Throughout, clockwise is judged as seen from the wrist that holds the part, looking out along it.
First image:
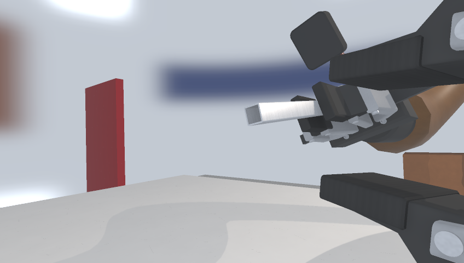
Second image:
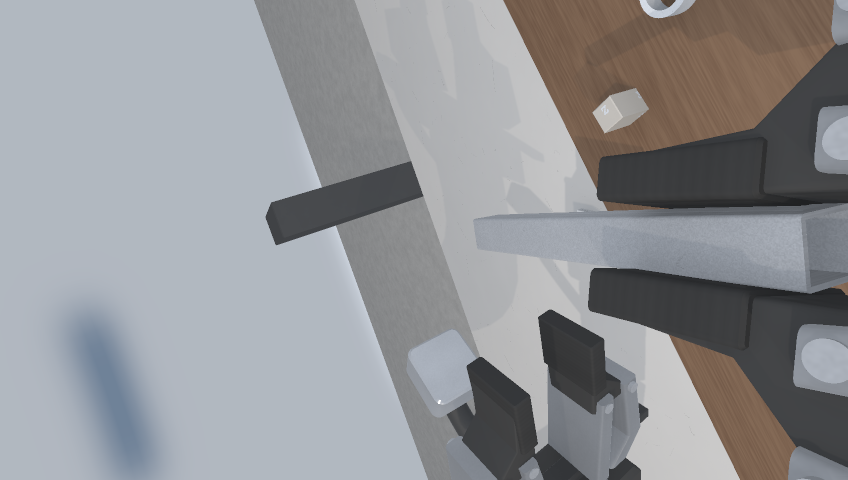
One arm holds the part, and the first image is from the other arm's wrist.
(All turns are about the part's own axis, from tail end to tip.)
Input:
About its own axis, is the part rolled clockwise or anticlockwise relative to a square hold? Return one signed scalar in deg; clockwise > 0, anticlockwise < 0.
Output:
-13.0

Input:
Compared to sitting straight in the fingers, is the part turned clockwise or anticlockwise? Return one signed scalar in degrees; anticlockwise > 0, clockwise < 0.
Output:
13.0
